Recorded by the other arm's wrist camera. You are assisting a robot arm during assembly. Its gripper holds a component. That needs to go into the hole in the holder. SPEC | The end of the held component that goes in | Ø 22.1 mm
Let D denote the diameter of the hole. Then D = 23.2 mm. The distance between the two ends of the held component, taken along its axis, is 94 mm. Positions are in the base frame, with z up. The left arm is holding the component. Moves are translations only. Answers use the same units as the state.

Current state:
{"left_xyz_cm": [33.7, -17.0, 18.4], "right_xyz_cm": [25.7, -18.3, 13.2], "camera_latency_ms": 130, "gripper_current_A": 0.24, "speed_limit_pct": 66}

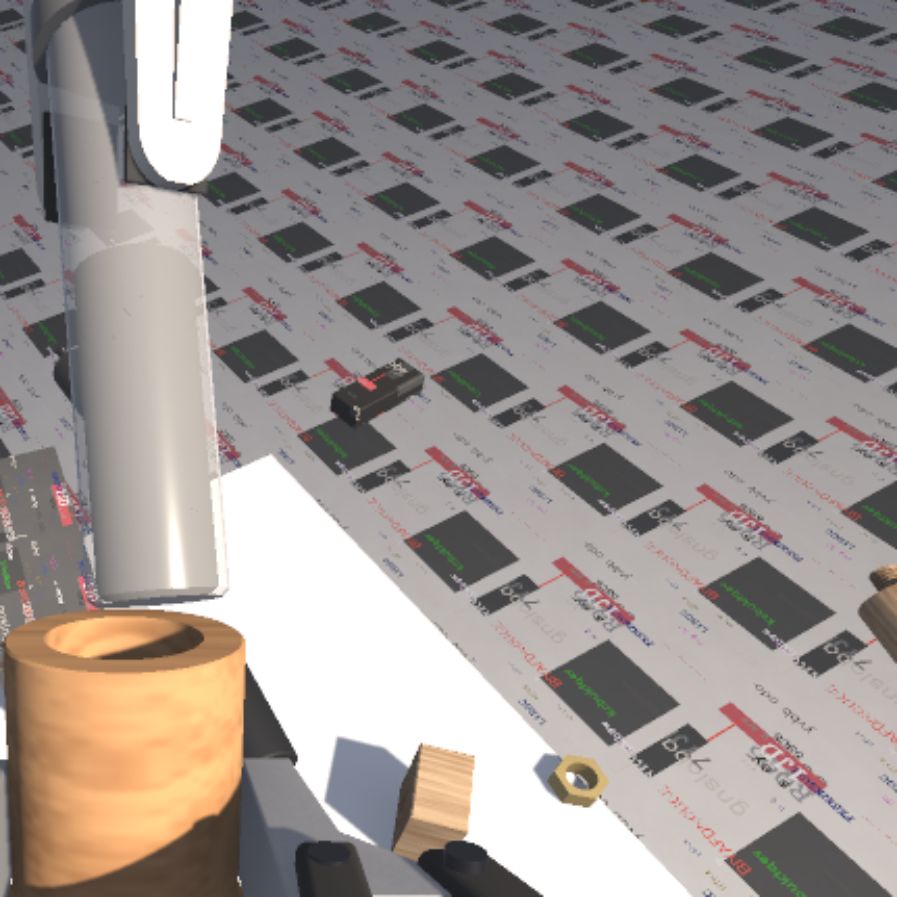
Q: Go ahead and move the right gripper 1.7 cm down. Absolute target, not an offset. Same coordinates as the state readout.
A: [25.7, -18.3, 11.5]
